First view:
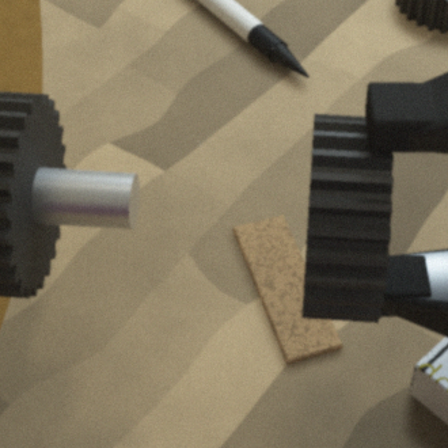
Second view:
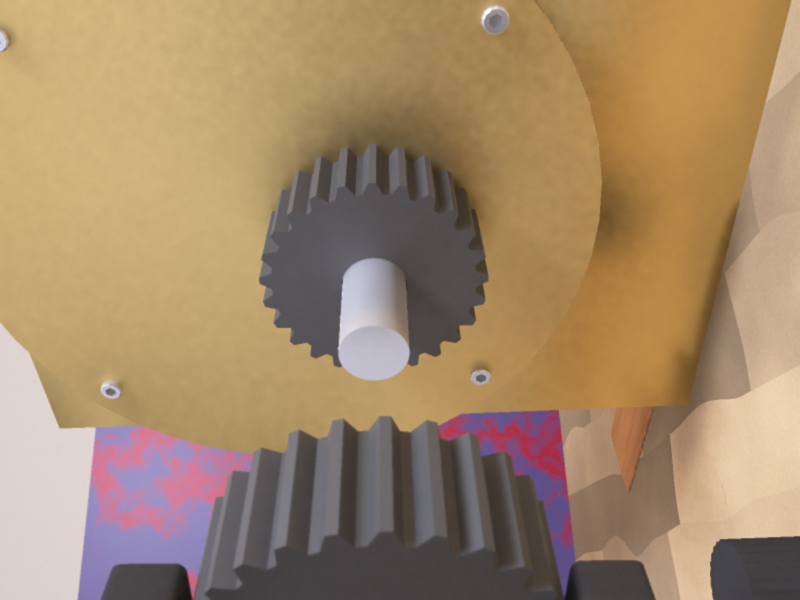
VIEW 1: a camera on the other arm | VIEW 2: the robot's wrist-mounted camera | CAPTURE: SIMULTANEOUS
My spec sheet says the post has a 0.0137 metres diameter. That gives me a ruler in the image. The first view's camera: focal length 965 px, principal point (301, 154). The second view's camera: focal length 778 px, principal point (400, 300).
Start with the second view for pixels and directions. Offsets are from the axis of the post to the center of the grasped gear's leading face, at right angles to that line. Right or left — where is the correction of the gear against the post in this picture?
Left
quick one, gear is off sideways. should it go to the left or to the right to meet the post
to the left
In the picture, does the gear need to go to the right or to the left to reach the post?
It needs to go to the left.
